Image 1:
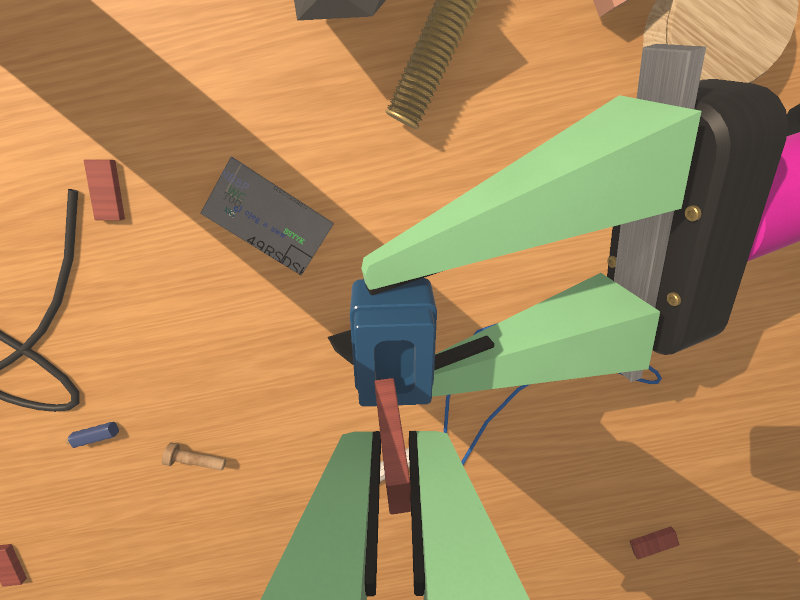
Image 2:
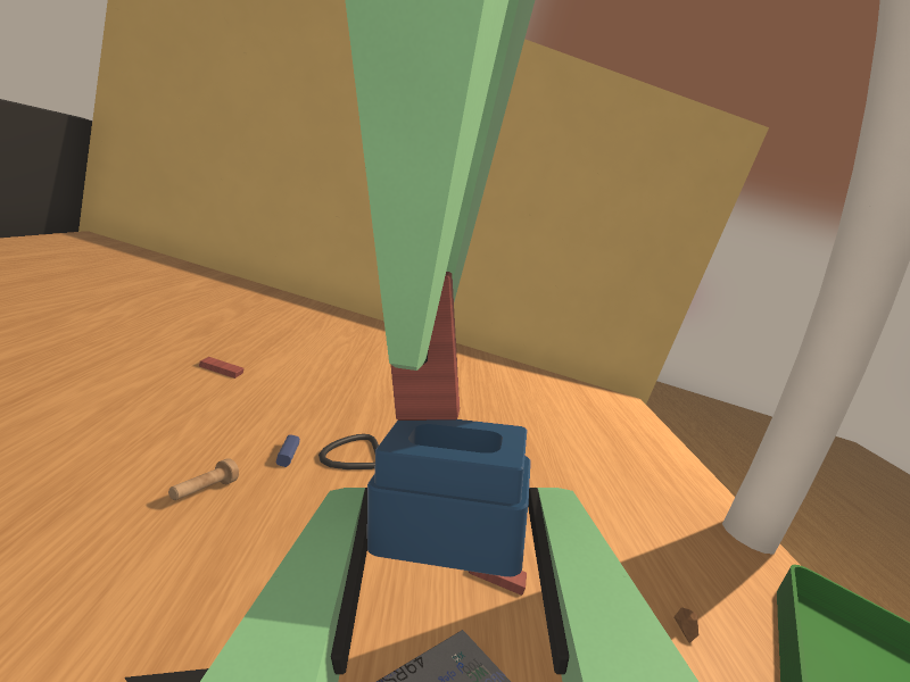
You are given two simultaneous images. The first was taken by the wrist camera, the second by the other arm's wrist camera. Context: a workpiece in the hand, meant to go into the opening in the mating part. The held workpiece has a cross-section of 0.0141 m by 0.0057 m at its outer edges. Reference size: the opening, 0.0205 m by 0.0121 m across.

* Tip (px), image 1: (385, 394)
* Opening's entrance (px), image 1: (395, 368)
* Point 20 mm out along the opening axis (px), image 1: (398, 419)
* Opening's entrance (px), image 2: (456, 437)
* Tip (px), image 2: (428, 415)
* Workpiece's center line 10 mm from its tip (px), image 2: (425, 375)
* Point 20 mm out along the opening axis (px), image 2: (460, 351)
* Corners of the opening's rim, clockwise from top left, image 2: (417, 422), (503, 432), (499, 454), (404, 443)
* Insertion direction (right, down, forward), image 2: [-0.05, 0.97, 0.23]
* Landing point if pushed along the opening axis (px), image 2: (427, 429)
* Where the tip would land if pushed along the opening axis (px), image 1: (385, 386)
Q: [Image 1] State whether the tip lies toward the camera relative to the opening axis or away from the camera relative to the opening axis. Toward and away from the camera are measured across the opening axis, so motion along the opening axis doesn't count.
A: Away
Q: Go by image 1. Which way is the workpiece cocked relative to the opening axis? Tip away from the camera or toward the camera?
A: Toward
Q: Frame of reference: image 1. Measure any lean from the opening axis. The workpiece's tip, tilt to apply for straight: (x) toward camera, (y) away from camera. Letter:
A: y
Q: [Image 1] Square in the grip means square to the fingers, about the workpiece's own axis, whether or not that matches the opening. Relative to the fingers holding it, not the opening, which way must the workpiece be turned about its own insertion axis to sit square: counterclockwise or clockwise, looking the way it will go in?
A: Clockwise
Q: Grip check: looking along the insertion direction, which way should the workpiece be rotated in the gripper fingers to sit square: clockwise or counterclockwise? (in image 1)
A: Clockwise
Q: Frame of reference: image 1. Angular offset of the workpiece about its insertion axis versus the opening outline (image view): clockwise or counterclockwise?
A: counterclockwise
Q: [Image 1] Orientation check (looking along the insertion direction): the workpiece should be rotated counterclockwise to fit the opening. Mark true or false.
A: False
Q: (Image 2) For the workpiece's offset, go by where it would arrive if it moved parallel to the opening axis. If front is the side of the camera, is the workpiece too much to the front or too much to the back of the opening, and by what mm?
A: Too much to the back, 4 mm.
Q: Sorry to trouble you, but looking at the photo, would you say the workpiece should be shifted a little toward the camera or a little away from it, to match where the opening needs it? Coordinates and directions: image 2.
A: toward
